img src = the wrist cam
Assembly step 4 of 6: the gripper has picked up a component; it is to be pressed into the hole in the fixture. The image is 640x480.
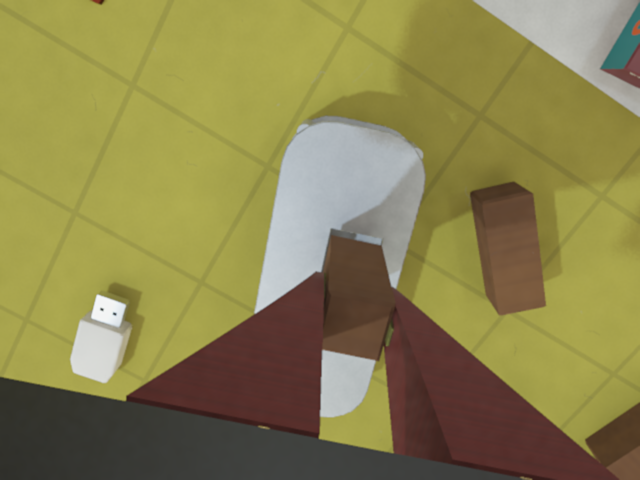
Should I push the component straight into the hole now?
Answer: Yes. It's lined up and straight, so guide it straight in.

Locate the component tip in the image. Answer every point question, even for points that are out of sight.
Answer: (350, 262)

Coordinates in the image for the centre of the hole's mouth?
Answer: (351, 257)

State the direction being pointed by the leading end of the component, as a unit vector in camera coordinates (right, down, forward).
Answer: [0.04, -0.32, 0.95]

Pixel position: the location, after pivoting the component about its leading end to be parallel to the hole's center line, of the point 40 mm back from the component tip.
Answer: (353, 318)

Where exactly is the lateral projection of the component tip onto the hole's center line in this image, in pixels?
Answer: (351, 262)

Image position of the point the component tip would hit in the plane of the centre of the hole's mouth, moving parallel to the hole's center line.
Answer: (350, 257)
